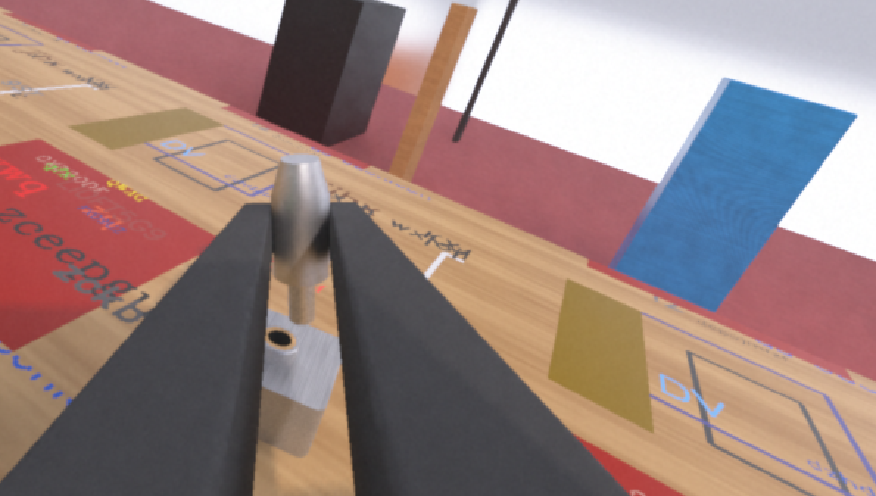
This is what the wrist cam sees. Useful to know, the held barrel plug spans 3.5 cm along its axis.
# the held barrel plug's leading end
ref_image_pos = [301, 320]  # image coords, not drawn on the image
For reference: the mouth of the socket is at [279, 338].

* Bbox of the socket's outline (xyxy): [267, 330, 291, 346]
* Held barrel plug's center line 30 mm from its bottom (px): [300, 182]
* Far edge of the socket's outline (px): [282, 331]
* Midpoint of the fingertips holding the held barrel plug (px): [300, 222]
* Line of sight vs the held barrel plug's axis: 58°
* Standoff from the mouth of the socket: 17.3 mm
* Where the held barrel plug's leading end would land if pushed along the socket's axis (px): [280, 383]

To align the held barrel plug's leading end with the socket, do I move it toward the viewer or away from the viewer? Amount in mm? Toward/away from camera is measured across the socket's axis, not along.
Away, 15.0 mm

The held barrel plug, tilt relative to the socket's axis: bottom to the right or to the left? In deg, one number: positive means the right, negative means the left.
17

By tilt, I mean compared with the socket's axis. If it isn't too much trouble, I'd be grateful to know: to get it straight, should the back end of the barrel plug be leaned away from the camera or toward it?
Toward

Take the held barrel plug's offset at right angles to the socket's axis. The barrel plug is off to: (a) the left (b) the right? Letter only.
b

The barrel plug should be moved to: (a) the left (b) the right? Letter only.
a
